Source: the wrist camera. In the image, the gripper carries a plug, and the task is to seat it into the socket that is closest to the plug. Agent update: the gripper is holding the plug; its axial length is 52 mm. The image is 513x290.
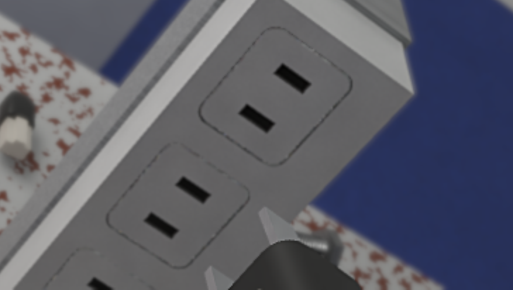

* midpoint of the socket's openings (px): (274, 98)
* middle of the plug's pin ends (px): (248, 248)
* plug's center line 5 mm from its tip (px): (255, 267)
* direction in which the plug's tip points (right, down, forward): [-0.20, -0.25, 0.95]
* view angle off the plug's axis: 35°
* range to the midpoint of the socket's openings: 19.4 cm

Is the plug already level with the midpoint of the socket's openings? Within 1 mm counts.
no
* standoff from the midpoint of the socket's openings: 56.0 mm
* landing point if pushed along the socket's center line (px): (262, 78)

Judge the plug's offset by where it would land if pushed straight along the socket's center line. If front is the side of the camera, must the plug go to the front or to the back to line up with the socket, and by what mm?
To the back, 4.8 mm.

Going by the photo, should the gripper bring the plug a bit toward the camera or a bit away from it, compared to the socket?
A bit away from the camera, 4.8 mm.

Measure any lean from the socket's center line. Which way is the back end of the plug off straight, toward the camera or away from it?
Toward the camera, by 6°.

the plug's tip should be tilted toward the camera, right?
yes

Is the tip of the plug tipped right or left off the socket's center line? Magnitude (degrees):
14° left

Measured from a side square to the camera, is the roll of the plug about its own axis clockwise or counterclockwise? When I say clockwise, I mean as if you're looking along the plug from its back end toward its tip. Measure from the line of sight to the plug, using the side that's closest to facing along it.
counterclockwise

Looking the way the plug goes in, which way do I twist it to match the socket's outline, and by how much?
Counterclockwise, 5°

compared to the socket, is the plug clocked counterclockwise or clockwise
clockwise
